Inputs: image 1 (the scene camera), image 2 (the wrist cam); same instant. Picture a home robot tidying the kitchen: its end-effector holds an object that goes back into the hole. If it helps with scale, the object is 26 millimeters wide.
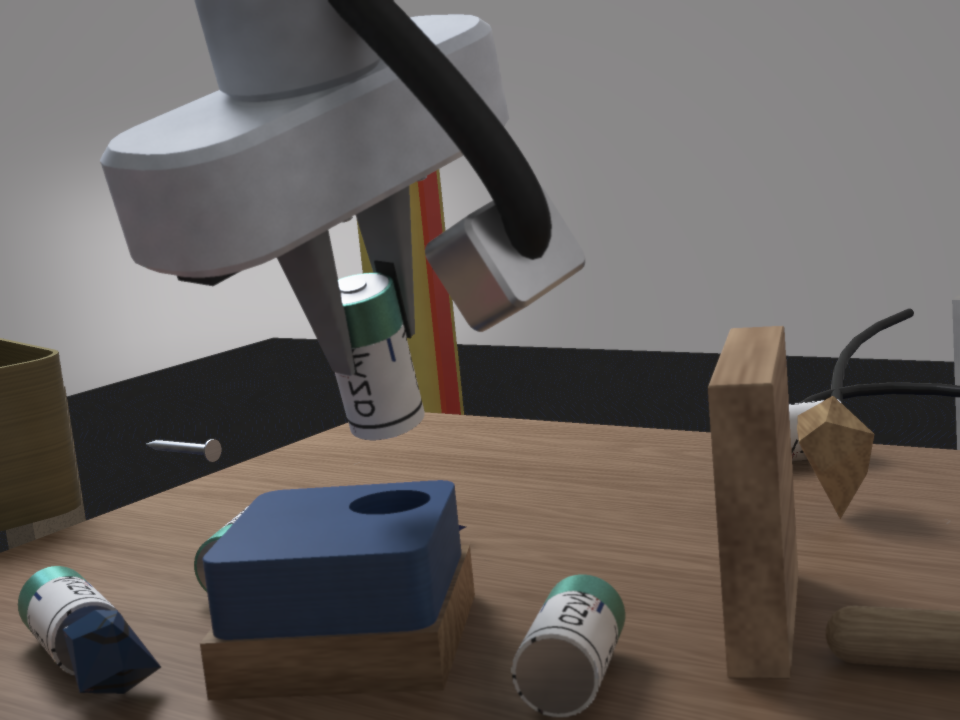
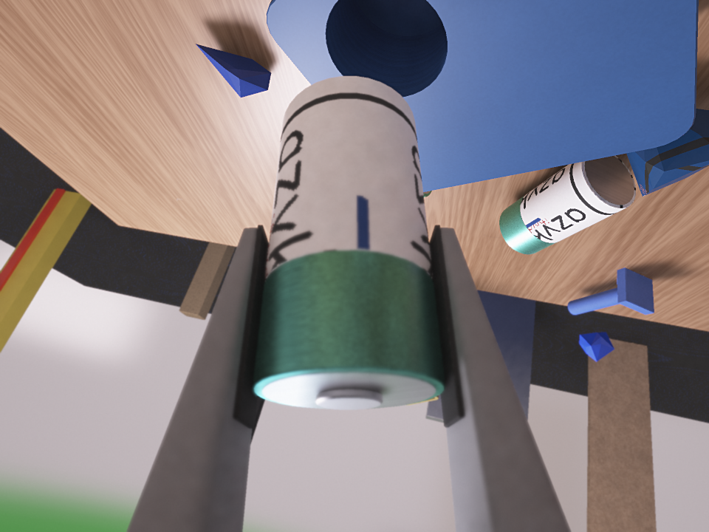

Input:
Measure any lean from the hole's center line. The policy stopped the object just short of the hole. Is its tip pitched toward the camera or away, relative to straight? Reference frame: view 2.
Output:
Its tip is pitched away from the camera.
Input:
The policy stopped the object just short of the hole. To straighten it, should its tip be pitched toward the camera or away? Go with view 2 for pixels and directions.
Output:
Its tip should be pitched toward the camera.
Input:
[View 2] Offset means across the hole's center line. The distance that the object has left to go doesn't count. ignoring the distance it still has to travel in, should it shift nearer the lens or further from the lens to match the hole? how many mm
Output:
further from the lens, 1.7 mm
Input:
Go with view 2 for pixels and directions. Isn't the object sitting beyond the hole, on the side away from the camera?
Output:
No
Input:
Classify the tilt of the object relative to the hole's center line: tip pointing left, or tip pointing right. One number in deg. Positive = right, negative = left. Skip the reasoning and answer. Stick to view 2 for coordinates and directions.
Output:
-13
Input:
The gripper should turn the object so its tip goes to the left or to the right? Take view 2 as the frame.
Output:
So the tip goes to the right.
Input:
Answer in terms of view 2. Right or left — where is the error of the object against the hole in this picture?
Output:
Left
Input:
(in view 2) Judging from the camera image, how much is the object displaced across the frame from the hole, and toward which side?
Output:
1.7 mm toward the left
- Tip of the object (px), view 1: (387, 421)
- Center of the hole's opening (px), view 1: (389, 501)
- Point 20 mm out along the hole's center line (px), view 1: (383, 445)
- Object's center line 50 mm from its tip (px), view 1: (353, 288)
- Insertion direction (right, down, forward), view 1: [0.10, 0.98, 0.19]
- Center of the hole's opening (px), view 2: (385, 47)
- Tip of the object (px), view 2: (349, 133)
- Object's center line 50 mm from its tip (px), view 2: (349, 394)
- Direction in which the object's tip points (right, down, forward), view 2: [-0.01, -0.87, 0.49]
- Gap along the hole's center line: 28.4 mm
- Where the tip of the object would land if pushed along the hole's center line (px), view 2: (380, 38)
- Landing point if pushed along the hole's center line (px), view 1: (396, 501)
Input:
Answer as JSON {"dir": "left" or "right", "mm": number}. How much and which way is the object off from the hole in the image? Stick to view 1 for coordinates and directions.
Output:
{"dir": "right", "mm": 2.3}
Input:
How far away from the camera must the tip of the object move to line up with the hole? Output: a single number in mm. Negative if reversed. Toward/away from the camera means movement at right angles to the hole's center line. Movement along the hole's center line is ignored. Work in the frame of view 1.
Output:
0.6
